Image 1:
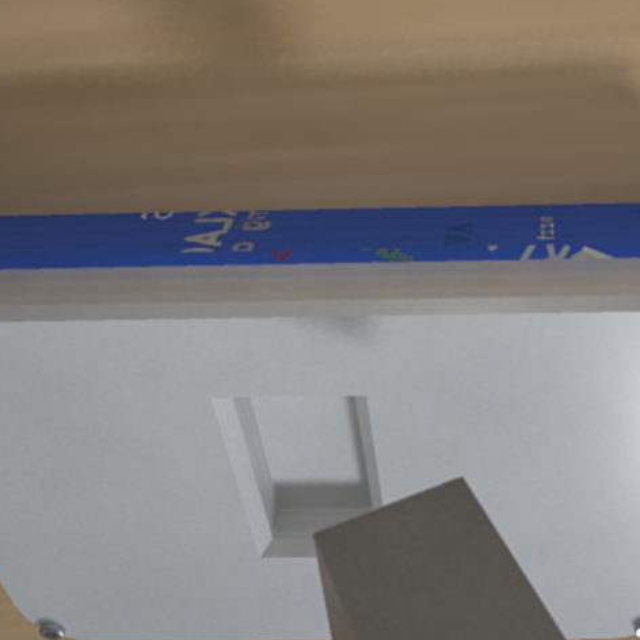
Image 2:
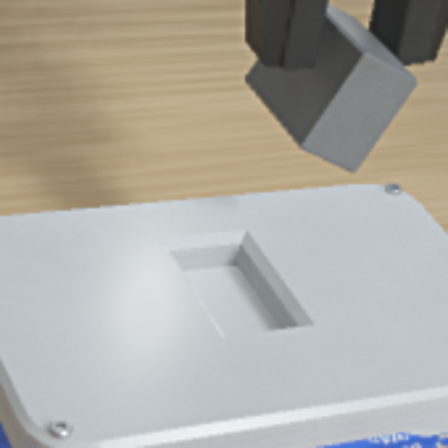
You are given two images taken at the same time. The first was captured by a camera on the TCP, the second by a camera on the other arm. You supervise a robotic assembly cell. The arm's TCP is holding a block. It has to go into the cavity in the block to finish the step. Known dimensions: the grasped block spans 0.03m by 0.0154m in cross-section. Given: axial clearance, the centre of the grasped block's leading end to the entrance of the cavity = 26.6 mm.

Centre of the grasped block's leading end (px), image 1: (396, 593)
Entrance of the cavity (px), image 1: (308, 484)
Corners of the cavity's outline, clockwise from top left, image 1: (229, 408), (352, 406), (376, 549), (270, 549)
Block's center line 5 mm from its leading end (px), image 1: (415, 631)
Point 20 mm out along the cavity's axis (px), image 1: (282, 613)
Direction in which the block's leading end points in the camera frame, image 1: [-0.44, -0.52, 0.73]
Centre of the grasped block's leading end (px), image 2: (297, 127)
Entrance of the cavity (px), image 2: (235, 280)
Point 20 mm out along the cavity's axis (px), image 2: (250, 198)
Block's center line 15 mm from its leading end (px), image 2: (337, 68)
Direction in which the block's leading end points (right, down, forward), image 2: [-0.56, 0.80, 0.21]
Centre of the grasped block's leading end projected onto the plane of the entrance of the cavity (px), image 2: (276, 233)
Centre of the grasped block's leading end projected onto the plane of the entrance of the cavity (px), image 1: (412, 409)
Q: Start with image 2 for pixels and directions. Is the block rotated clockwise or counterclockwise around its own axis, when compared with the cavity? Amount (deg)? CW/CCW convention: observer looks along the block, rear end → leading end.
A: 2° clockwise
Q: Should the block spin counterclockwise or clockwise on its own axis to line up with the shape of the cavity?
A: Counterclockwise
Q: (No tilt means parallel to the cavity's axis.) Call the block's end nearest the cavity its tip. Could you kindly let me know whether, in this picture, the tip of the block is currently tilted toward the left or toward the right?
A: The tip is tilted toward the left.
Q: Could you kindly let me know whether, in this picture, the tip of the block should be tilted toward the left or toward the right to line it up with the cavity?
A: The tip should be tilted toward the right.
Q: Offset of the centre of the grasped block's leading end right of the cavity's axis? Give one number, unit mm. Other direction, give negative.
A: +7
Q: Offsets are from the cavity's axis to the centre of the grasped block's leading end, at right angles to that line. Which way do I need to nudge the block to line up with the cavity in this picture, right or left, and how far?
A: Left, 7 mm
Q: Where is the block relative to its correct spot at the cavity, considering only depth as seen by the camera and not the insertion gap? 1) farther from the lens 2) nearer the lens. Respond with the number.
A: 1
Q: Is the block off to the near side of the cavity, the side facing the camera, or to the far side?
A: far
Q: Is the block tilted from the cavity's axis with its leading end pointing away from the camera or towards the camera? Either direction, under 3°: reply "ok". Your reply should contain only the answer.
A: Towards
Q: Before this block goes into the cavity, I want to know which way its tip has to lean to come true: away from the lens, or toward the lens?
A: Away from the lens
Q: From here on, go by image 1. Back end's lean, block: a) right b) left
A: a
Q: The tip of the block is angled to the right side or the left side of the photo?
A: It is angled to the left side.
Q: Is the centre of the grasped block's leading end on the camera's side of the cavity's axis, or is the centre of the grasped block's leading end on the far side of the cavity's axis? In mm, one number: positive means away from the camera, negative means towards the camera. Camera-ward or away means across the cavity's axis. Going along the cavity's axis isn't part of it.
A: -18
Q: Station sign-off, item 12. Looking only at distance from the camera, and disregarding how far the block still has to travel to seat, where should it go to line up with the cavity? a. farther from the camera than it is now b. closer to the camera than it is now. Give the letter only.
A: a
